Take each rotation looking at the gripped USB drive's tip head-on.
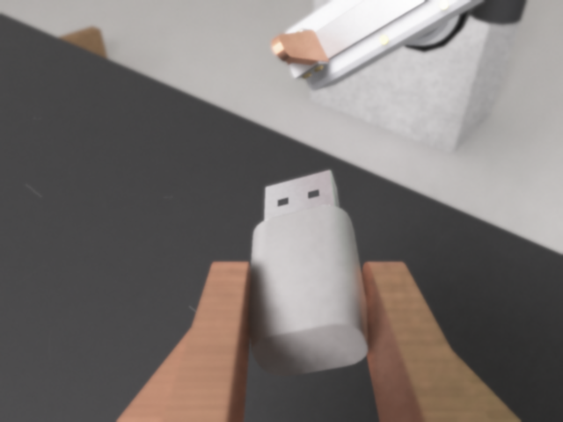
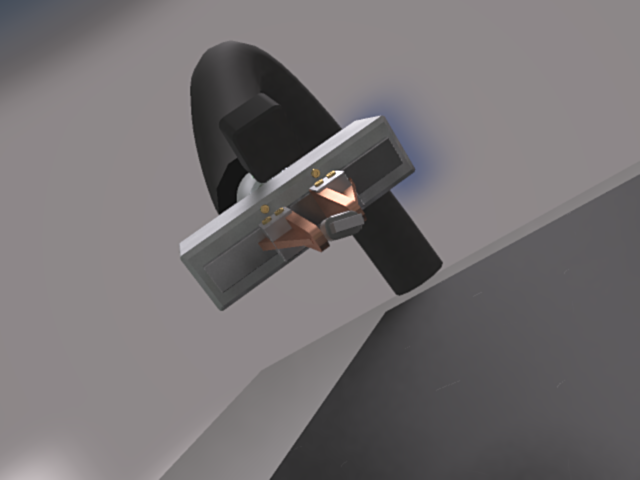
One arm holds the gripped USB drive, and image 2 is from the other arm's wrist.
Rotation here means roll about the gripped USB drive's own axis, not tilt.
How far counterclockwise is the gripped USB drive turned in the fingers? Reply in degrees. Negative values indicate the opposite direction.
-18

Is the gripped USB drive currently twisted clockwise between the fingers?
yes
